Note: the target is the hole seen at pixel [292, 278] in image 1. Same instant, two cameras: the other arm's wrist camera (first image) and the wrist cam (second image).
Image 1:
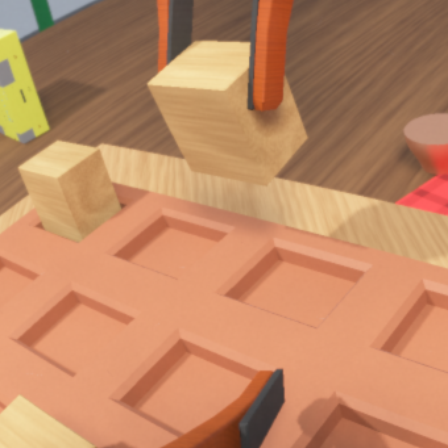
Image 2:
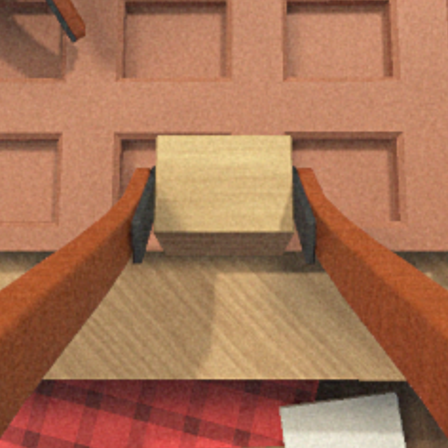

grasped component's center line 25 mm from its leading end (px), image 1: (214, 77)
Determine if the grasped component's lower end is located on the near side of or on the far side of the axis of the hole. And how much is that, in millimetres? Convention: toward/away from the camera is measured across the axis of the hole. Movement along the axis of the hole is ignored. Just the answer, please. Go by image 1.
far side, 17.3 mm
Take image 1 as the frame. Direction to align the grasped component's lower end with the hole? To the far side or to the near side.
near side
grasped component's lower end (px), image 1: (248, 155)
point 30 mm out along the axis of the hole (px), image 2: (161, 172)
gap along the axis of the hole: 29.9 mm
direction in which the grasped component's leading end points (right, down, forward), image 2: [0.00, 0.37, 0.93]
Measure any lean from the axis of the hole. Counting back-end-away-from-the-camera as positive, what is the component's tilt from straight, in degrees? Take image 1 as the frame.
-8 degrees
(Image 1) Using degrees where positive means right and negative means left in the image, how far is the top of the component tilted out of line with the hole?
-9°
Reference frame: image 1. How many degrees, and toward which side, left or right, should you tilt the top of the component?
9 degrees, right
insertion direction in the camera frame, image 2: [0.01, 0.18, 0.98]
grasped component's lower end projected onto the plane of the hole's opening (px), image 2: (225, 213)
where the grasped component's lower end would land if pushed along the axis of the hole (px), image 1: (270, 246)
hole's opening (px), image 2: (172, 179)
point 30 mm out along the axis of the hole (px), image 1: (270, 182)
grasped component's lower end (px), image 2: (223, 214)
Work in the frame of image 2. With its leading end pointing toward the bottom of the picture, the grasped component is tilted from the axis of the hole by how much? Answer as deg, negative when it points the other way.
12
